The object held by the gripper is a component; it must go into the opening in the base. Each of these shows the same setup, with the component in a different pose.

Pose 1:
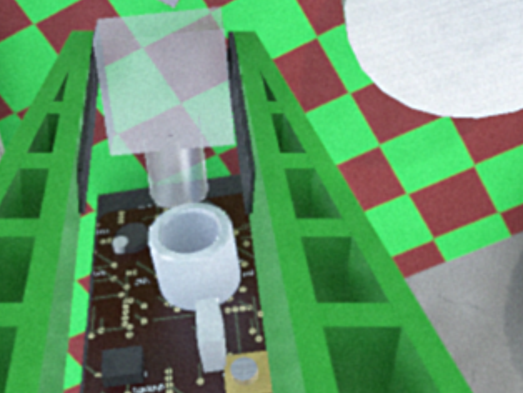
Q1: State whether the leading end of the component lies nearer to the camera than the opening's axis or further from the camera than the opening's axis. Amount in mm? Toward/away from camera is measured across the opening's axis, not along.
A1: nearer, 3 mm
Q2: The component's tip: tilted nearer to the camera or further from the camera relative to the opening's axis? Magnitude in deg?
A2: nearer, 7°
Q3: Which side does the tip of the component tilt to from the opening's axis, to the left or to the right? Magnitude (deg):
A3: left, 5°
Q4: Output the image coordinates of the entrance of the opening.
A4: [189, 230]
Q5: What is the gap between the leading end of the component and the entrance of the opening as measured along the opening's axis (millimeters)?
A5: 13 mm

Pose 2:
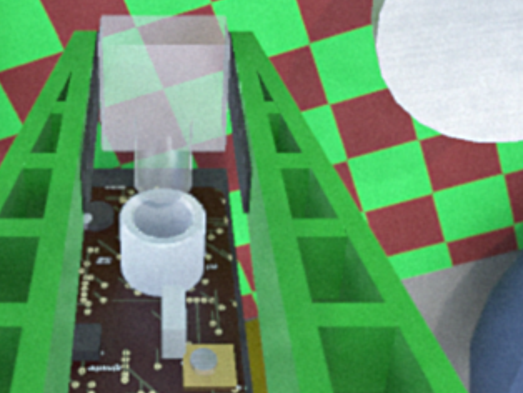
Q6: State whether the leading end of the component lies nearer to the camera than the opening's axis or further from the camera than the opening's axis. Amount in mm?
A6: 0 mm
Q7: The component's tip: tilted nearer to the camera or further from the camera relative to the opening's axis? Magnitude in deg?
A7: 0°
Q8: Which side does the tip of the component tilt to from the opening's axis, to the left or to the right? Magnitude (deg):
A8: 0°
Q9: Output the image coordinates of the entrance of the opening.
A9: [162, 215]
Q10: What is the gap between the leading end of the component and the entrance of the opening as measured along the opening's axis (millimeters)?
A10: 8 mm

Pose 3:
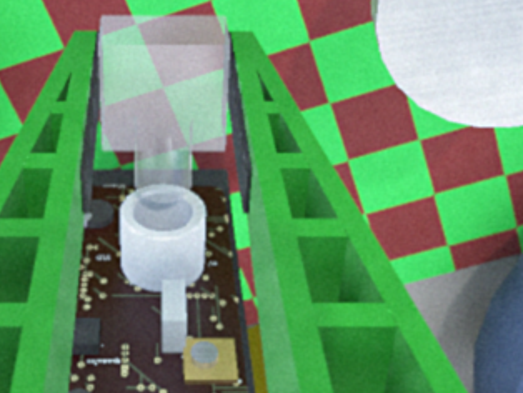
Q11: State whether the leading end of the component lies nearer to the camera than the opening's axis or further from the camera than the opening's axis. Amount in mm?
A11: 0 mm
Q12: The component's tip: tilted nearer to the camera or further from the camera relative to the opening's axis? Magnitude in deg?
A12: further, 2°
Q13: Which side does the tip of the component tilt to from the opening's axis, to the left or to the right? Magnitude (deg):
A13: 0°
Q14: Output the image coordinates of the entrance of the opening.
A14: [162, 209]
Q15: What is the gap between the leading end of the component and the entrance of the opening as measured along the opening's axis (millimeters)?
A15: 6 mm

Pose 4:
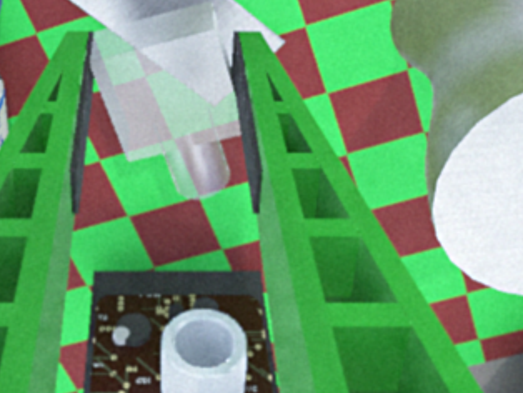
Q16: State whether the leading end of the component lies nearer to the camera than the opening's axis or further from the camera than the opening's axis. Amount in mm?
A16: further, 12 mm
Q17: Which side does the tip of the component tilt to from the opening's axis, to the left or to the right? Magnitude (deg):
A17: right, 17°
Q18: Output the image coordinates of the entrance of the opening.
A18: [204, 341]
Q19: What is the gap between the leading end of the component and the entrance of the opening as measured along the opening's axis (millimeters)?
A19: 30 mm

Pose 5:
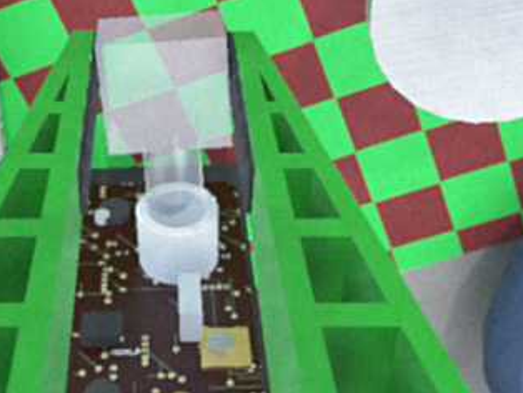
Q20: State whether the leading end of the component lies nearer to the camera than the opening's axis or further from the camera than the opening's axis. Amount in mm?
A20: nearer, 8 mm
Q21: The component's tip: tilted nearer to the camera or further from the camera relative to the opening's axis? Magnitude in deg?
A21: nearer, 1°
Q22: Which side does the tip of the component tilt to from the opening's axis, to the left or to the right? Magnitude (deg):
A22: right, 3°
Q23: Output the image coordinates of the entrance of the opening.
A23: [177, 206]
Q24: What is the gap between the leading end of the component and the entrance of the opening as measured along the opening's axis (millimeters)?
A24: 11 mm

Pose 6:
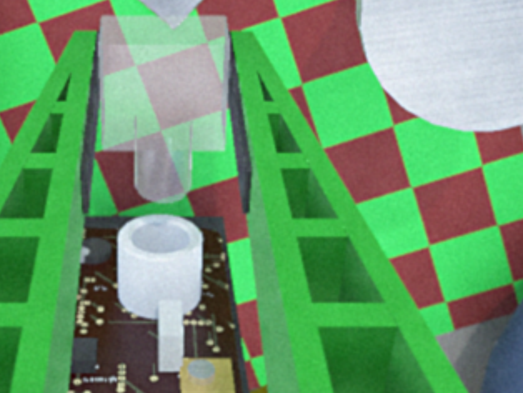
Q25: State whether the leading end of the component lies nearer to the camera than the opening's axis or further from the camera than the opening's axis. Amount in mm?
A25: nearer, 2 mm
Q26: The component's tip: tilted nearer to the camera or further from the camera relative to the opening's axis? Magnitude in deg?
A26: further, 11°
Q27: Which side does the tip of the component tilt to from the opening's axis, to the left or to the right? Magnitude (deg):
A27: 0°
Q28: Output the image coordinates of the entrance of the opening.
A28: [160, 235]
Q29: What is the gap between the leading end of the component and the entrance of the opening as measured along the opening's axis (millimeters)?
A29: 12 mm

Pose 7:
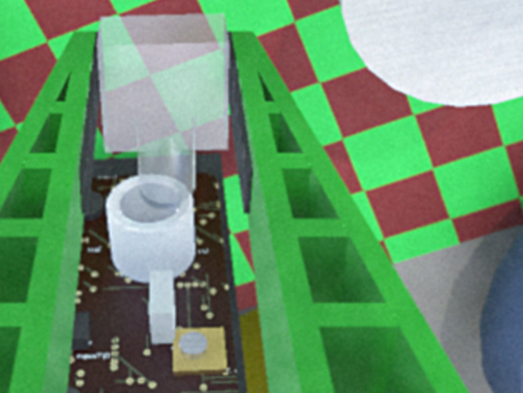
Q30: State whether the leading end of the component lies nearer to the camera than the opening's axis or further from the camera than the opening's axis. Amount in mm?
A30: 0 mm
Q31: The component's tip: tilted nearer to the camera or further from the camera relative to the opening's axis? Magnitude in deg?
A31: 0°
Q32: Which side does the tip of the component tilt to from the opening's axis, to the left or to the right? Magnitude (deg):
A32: left, 2°
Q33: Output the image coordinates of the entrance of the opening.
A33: [149, 200]
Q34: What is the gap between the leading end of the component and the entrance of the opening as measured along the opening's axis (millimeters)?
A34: 3 mm

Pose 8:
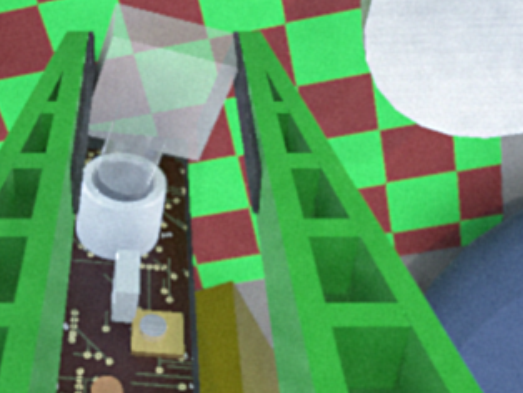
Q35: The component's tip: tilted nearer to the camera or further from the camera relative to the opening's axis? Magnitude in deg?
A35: further, 2°
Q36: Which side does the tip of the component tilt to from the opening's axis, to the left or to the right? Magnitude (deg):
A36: left, 10°
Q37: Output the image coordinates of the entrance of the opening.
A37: [124, 179]
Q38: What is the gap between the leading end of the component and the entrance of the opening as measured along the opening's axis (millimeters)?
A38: 1 mm
